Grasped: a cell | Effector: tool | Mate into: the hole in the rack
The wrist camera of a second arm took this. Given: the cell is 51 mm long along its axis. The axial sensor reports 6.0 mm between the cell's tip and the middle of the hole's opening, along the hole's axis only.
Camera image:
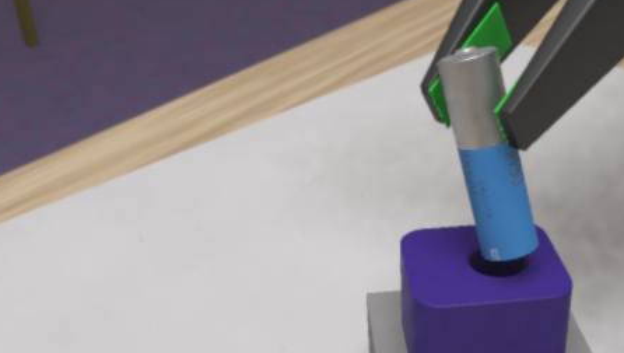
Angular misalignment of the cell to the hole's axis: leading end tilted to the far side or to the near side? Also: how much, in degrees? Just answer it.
10 degrees to the near side
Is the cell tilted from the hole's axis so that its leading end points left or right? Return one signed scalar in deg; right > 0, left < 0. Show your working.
Leading end at [510, 249]
50 mm back along its center line: [466, 54]
If it were straight, that would be at [522, 57]
The difference has a component of 56.9 px left
At about 4.43 px/mm, that's 56.9 / 4.43 = 12.8 mm
Its rear end leans asin(12.8 / 50) = 15° that way, so its leading end points right
=> 15
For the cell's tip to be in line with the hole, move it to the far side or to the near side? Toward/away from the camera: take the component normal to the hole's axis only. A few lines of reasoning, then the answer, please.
Leading end at [510, 249], hole at [497, 259]
Gap along the axis ≈ 6.0 mm
Pushed straight in, it lands at [509, 269]
Its miss has a component of 9.5 px to the near side
Scale that way ≈ 2.14 px/mm
Offset = 9.5 / 2.14 = 4.4 mm
=> Far side
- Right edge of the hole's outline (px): [526, 261]
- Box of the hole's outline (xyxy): [468, 244, 525, 275]
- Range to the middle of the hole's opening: 21.0 cm
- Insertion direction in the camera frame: [0.02, 0.87, 0.49]
